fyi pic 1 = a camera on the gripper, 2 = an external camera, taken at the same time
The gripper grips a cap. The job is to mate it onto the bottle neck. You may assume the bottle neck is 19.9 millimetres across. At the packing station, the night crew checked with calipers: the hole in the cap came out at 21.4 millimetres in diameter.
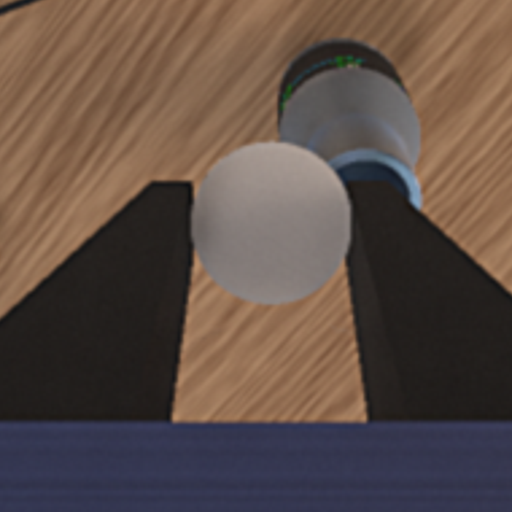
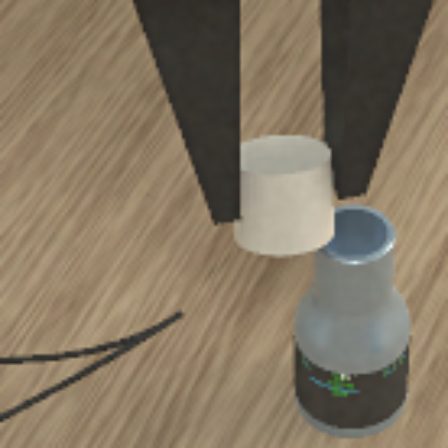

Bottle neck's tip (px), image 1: (364,203)
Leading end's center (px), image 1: (264,213)
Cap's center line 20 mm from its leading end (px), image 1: (271,222)
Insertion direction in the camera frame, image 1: [0.00, -0.28, 0.96]
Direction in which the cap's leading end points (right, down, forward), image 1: [-0.06, 0.07, 1.00]
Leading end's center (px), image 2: (284,234)
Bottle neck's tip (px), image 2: (354,232)
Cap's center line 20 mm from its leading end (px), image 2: (280,158)
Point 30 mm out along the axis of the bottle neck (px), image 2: (356,142)
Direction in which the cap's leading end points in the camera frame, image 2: [0.03, 0.92, 0.40]
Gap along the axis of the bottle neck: 4.2 mm
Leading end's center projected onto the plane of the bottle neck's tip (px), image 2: (284,246)
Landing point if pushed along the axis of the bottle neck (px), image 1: (264,203)
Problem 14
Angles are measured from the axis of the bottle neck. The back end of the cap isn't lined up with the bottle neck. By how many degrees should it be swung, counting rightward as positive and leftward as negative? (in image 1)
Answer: -5°
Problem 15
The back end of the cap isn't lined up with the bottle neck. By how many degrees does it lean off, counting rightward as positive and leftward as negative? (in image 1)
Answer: +5°
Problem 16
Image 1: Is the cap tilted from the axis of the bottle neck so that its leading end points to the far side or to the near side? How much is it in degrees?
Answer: Far side, 20°
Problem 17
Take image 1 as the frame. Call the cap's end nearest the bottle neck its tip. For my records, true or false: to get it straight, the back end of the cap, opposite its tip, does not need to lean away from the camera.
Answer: False
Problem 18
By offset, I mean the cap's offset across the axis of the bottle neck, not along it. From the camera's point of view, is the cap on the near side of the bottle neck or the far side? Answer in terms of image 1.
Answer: The near side.
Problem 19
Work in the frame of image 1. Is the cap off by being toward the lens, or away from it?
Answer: Toward the lens, 2.1 mm.
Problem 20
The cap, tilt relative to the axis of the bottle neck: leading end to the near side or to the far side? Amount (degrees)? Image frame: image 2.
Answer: Near side, 20°
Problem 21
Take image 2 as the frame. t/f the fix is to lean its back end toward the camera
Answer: true
